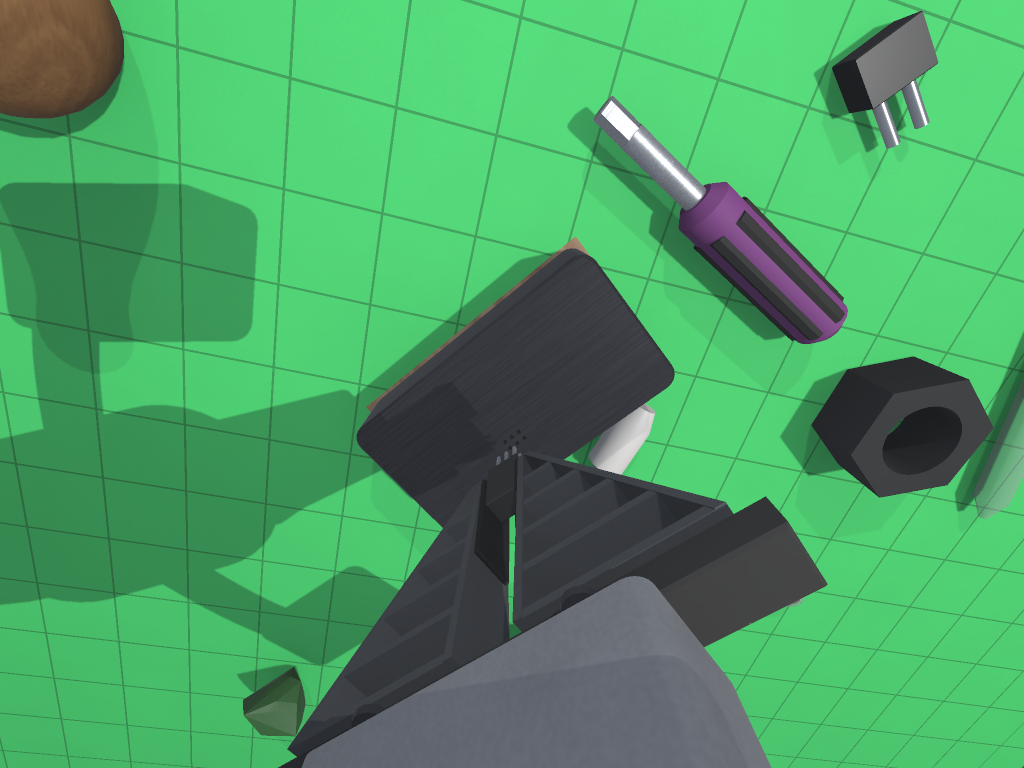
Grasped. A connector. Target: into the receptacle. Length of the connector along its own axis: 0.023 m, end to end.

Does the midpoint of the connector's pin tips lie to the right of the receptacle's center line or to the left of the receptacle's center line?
Left
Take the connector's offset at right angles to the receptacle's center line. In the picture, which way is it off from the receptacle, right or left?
left
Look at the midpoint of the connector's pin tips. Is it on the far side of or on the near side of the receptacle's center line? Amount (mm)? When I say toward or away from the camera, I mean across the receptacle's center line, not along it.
Near side, 0.6 mm
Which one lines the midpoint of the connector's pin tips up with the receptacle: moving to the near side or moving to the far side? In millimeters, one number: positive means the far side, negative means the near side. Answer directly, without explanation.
0.6
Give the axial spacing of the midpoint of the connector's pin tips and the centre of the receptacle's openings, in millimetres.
10.6 mm
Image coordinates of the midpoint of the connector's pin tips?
(509, 456)
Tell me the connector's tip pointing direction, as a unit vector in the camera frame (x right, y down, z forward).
[0.00, -0.34, 0.94]
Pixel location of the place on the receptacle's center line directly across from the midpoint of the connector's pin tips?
(514, 458)
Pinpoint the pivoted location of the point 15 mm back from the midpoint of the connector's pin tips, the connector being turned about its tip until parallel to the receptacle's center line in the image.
(509, 486)
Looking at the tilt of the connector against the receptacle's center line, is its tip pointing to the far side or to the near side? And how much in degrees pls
0°
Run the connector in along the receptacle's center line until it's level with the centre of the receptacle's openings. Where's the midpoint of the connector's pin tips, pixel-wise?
(509, 438)
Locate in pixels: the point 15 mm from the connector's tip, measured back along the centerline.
(509, 486)
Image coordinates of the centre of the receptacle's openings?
(514, 440)
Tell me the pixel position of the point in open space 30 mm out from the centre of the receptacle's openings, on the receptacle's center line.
(514, 499)
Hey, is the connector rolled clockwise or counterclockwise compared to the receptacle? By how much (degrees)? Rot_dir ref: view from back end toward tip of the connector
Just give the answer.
Clockwise, 3°
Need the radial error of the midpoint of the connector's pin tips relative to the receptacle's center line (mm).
1.5 mm
